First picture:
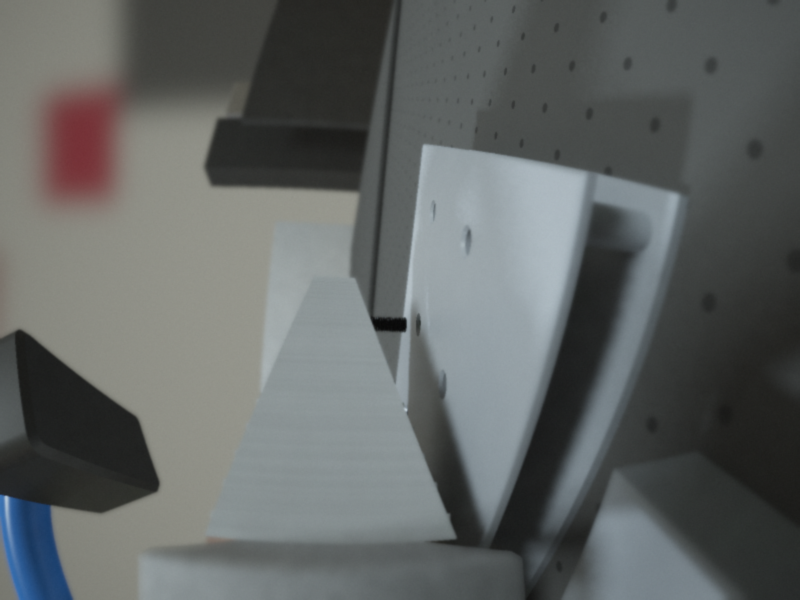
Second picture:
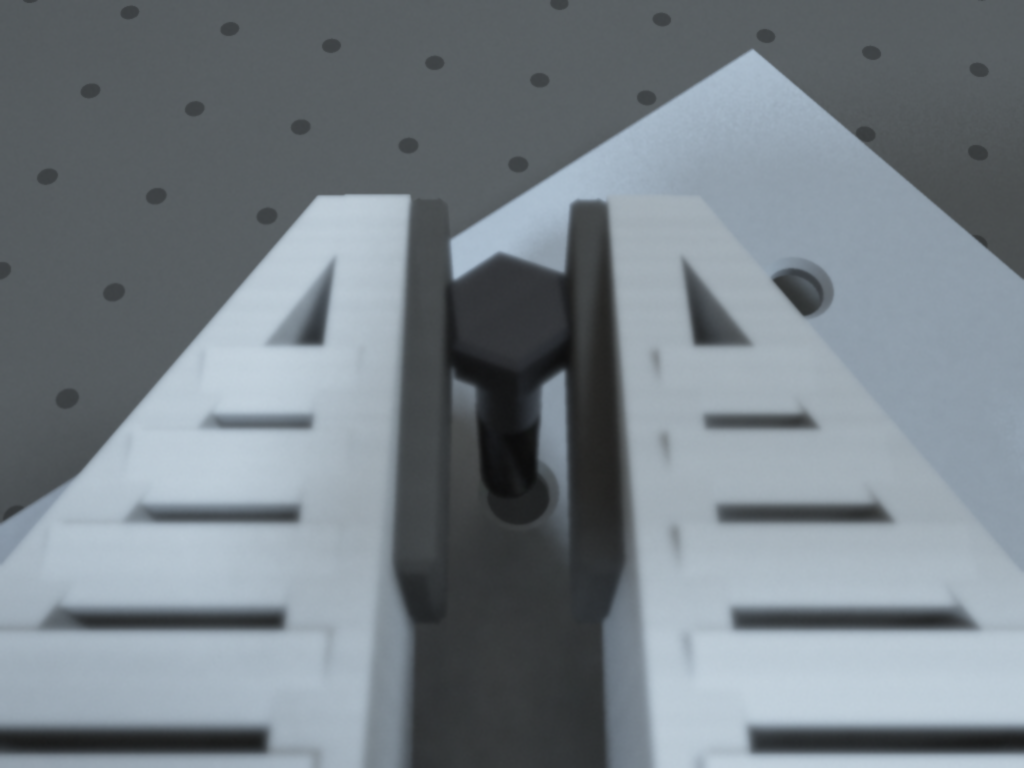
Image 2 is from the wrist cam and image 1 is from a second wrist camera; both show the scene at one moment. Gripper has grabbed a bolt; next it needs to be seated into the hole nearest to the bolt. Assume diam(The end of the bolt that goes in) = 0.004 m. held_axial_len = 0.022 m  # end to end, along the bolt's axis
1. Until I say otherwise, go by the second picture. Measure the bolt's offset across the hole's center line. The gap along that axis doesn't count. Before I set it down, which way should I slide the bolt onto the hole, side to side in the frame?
Right
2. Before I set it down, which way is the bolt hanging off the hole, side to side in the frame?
Left
